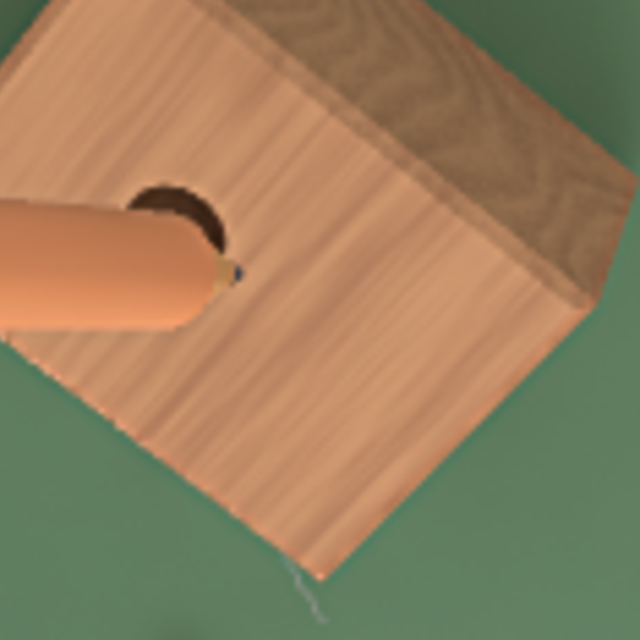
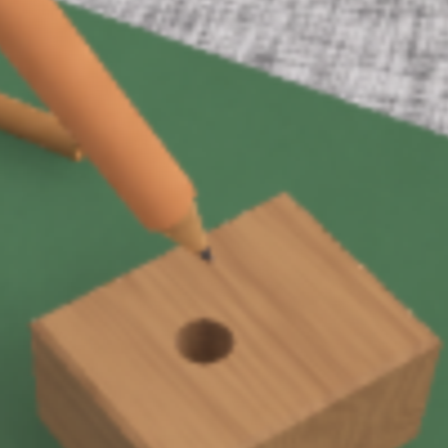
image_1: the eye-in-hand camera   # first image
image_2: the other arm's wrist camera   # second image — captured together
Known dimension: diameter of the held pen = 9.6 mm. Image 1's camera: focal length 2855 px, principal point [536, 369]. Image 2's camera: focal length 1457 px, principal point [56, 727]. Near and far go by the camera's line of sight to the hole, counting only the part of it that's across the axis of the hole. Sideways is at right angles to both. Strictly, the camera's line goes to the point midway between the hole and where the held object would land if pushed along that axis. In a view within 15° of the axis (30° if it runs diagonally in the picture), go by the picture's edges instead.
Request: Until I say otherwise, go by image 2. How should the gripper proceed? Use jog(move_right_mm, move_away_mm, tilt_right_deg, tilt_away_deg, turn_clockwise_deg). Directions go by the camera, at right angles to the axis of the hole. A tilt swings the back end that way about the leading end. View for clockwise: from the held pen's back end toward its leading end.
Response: jog(-0.2, -9.1, 31, 5, 0)
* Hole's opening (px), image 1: [173, 235]
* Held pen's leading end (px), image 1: [238, 274]
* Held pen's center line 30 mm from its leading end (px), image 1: [69, 266]
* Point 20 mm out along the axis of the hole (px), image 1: [105, 345]
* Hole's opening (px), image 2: [204, 341]
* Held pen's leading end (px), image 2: [210, 259]
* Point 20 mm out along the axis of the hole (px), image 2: [209, 251]
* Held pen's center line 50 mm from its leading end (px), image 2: [39, 42]
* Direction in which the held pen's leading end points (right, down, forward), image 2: [0.55, 0.37, 0.75]
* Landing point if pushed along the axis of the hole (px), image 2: [207, 300]
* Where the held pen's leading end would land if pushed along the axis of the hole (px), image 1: [266, 224]
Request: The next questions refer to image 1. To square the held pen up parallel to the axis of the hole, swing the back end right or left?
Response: Right
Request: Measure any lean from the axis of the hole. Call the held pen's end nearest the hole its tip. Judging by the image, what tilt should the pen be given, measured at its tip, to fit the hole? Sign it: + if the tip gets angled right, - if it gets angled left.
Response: -24°
